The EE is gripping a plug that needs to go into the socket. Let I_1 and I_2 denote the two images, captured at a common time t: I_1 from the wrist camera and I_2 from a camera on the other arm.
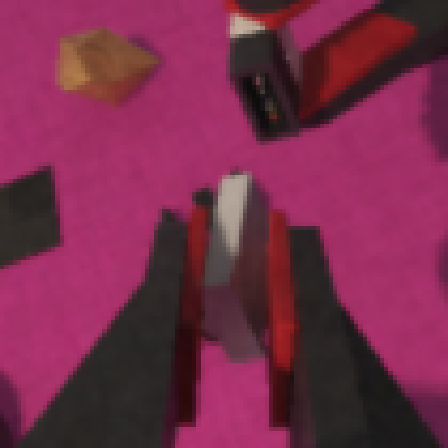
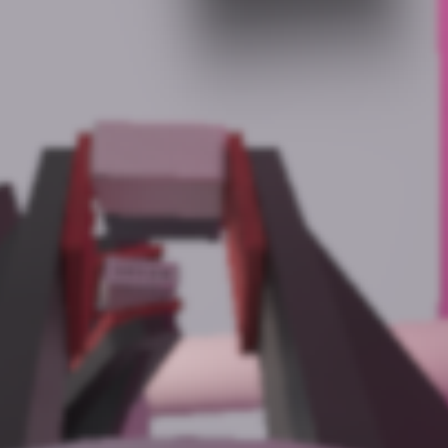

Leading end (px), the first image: (250, 208)
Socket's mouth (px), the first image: (265, 104)
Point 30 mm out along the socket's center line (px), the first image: (260, 231)
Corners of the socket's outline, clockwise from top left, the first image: (238, 78), (266, 70), (291, 130), (264, 136)
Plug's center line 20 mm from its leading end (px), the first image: (233, 305)
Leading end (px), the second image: (141, 272)
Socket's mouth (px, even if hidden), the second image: (164, 214)
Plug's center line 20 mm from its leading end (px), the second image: (137, 297)
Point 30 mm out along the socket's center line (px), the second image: (170, 273)
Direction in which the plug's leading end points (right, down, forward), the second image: [-0.02, -0.33, -0.94]
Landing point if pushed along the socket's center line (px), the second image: (130, 213)
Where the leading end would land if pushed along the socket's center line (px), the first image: (256, 83)
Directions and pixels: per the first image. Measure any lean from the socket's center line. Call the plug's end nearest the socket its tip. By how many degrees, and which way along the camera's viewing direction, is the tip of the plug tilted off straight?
4° away from the camera
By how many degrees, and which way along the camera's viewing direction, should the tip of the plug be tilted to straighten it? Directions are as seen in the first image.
4° toward the camera
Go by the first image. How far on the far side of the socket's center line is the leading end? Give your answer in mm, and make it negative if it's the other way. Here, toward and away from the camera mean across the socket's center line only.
-5
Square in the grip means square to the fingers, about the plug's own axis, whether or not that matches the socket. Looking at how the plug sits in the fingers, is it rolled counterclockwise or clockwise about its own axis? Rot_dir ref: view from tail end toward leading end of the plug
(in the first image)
Counterclockwise
